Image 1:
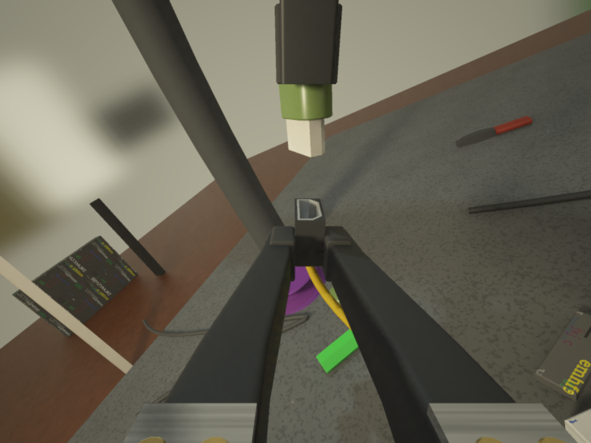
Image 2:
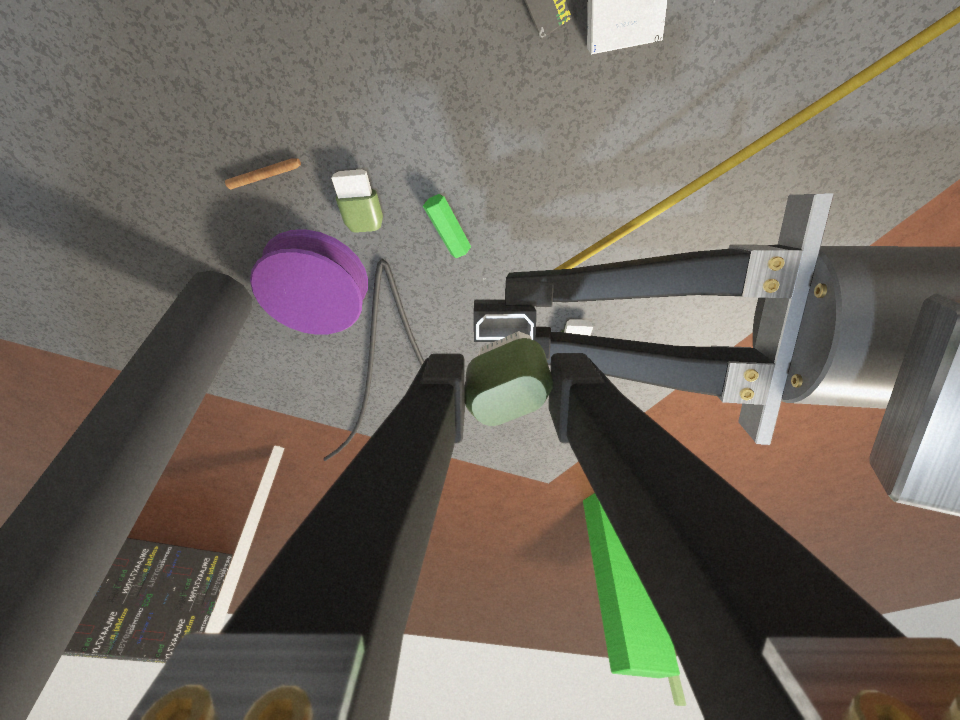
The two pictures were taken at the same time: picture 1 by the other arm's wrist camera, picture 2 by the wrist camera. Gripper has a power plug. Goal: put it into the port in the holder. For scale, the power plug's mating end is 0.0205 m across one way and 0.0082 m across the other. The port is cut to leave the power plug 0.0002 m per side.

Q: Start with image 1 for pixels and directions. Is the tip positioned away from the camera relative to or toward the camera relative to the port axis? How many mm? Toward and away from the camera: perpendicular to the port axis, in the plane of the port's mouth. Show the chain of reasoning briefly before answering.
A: Image 1: tip at (307, 151), port at (308, 208)
Image 2: tip at (504, 349), port at (504, 326)
Let g be the gap along the axis, d the offset away from image 1's camera, and s the offset to the right in image 1
s ≈ -1.1 mm
In image 1 it looks 23.7 mm out along the axis: 0.91 g + 0.41 d = 23.7
In image 2 it looks -1.7 mm across the axis (right is positive): -0.96 d + 0.26 s = -1.7
Solving: g = 25.4 mm, d = 1.5 mm
Answer: away, 1.5 mm

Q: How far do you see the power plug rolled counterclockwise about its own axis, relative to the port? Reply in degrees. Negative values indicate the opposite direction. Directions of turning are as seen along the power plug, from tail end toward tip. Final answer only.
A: 25
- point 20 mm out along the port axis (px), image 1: (310, 165)
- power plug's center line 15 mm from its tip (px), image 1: (305, 113)
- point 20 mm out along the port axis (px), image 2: (507, 341)
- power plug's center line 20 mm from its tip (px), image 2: (506, 374)
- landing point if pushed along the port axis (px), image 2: (500, 329)
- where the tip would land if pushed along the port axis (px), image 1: (306, 207)
